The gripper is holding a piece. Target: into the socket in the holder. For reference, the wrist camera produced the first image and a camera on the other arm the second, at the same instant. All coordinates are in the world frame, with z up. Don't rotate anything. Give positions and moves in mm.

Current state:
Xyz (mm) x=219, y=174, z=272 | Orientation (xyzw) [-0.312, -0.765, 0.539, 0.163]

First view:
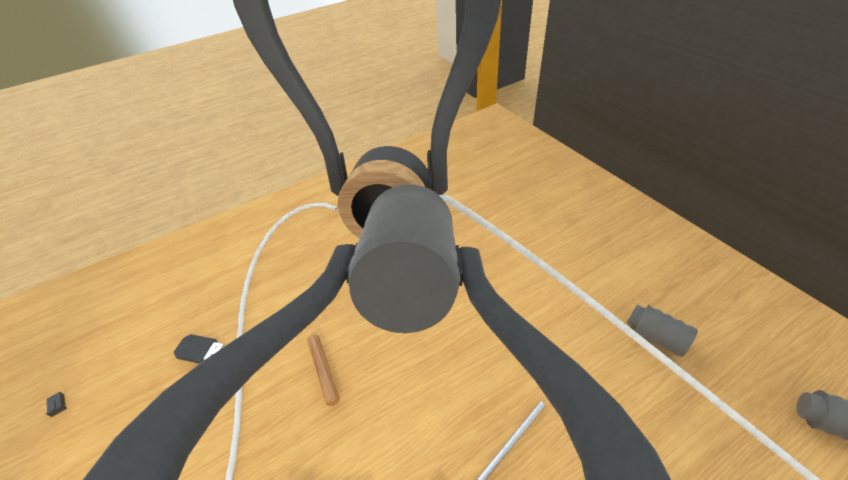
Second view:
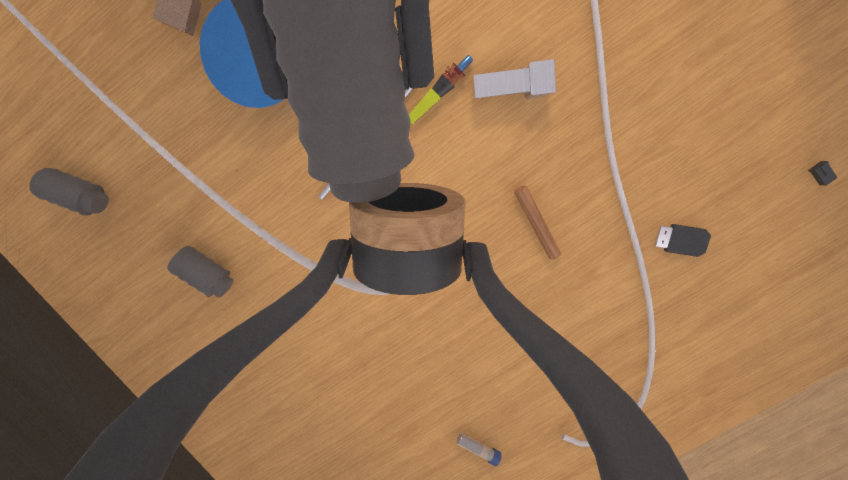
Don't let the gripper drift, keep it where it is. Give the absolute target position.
x=219, y=174, z=272
